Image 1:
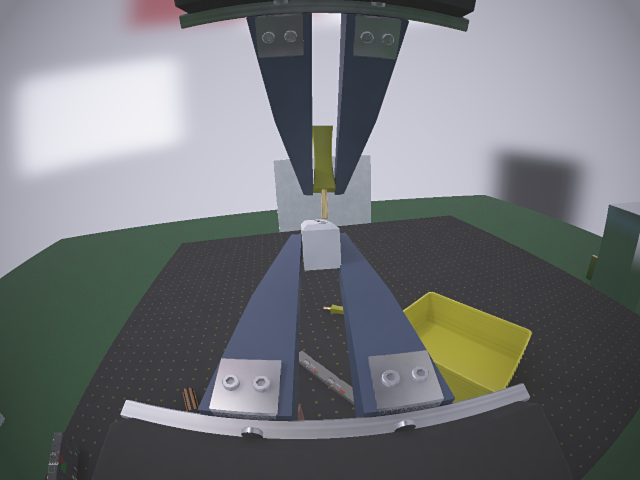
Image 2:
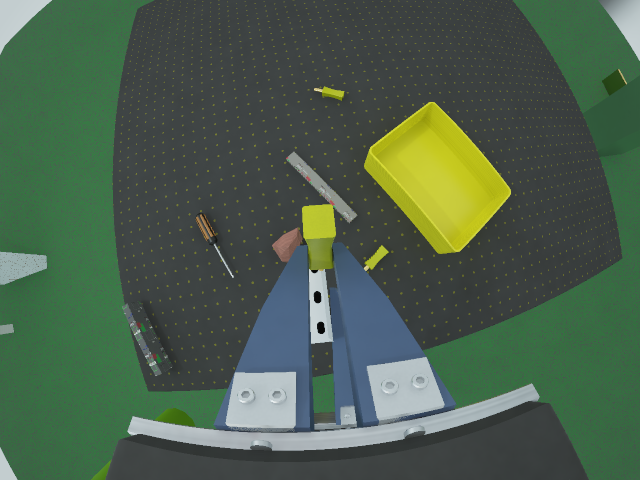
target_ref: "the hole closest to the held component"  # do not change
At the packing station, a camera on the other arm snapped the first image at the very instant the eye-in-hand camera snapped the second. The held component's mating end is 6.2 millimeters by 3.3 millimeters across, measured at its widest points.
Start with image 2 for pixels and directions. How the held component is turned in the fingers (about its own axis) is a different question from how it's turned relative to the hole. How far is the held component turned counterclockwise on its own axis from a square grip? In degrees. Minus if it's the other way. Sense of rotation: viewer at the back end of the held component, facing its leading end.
0
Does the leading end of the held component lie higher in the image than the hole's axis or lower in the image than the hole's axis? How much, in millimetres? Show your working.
Leading end at (321, 266), hole at (314, 267)
Gap along the axis ≈ 0.5 mm
Pushed straight in, it lands at (321, 266)
Its miss has a component of 0.9 px up in the image
Scale that way ≈ 1.72 px/mm
Offset = 0.9 / 1.72 = 0.5 mm
Final answer: 0.5 mm higher
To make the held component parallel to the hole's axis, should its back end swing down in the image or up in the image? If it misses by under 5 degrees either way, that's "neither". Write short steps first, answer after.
Leading end at (321, 266)
50 mm back along its center line: (318, 224)
If it were straight, that would be at (316, 237)
The difference has a component of 13.6 px up in the image
At about 2.36 px/mm, that's 13.6 / 2.36 = 5.8 mm
Its back end leans asin(5.8 / 50) = 7° that way, so its leading end points down in the image
Final answer: Down
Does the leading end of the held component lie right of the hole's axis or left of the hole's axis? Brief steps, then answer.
Leading end at (321, 266), hole at (314, 267)
Gap along the axis ≈ 0.5 mm
Pushed straight in, it lands at (321, 266)
Its miss has a component of 6.7 px right
Scale that way ≈ 1.77 px/mm
Offset = 6.7 / 1.77 = 3.8 mm
Final answer: Right
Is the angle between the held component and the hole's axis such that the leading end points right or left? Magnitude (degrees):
1 degree left
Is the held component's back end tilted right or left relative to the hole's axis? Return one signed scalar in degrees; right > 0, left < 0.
1
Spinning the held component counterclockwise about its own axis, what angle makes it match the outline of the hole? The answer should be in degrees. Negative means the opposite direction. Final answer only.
2
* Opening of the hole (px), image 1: (318, 220)
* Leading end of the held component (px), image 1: (324, 218)
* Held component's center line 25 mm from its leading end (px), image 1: (323, 175)
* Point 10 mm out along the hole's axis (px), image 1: (317, 202)
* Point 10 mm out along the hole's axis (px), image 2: (313, 263)
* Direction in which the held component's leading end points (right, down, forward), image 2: [0.02, 0.42, 0.91]
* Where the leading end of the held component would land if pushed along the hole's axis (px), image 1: (324, 219)
